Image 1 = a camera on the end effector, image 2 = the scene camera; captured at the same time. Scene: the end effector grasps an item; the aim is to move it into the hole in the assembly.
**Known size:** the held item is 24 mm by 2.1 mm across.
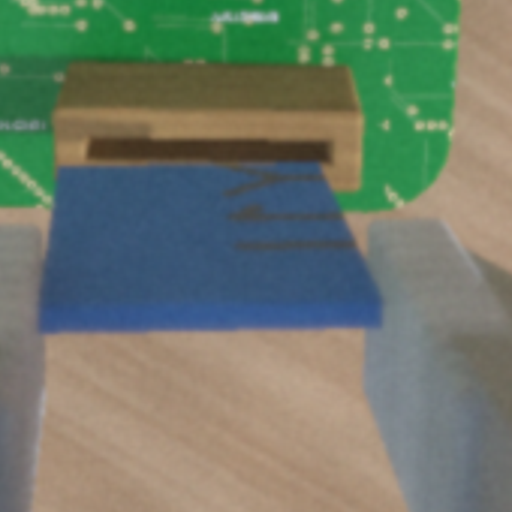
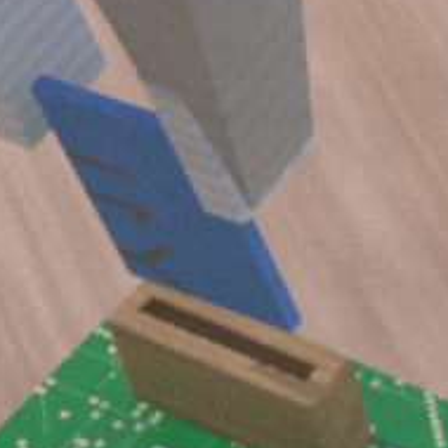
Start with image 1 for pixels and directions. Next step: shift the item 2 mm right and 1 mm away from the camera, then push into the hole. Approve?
No. Swing the item's back end 3.8° left and 6.5° away from the camera, pivoting on its leading end. Then make that move, and slide it straight in.
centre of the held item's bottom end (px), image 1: (189, 174)
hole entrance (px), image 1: (207, 151)
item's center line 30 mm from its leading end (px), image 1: (209, 306)
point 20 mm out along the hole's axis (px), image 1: (204, 245)
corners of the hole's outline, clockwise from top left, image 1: (83, 138), (331, 141), (330, 164), (83, 161)
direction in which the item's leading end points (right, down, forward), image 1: [-0.04, -0.18, 0.98]
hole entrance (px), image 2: (227, 337)
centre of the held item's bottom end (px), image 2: (215, 298)
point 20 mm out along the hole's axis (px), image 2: (191, 215)
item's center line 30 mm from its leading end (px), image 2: (124, 119)
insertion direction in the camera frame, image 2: [0.07, 0.69, 0.72]
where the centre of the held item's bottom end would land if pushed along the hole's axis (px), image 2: (230, 349)
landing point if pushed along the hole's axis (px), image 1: (191, 138)
